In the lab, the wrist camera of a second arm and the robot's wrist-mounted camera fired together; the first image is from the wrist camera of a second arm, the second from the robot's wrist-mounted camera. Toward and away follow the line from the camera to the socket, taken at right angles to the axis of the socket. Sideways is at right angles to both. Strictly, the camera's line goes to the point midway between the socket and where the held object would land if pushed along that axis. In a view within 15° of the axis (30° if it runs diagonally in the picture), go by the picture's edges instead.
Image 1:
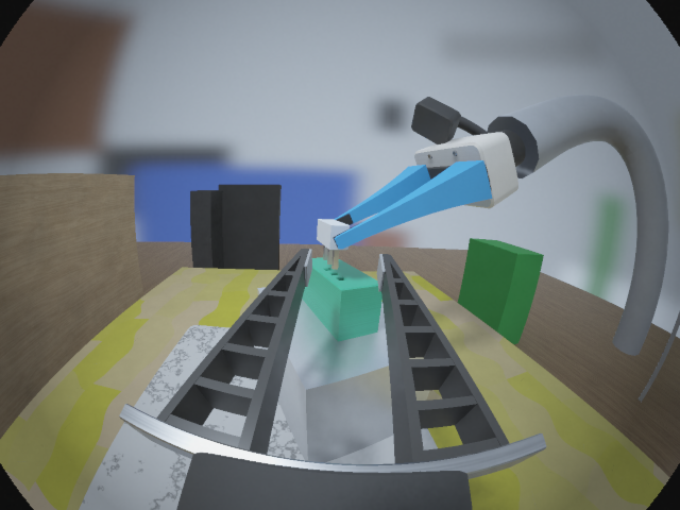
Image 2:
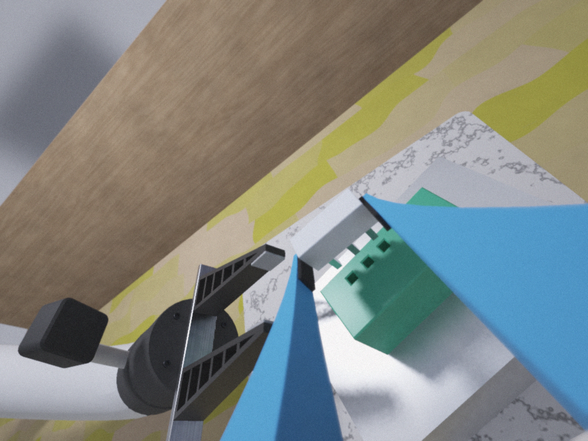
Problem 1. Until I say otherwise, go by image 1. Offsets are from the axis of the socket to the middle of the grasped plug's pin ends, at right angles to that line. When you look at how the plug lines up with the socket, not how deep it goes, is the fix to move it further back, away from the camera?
Yes

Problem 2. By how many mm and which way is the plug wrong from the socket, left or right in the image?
3.7 mm left

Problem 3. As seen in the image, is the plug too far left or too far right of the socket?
Too far left
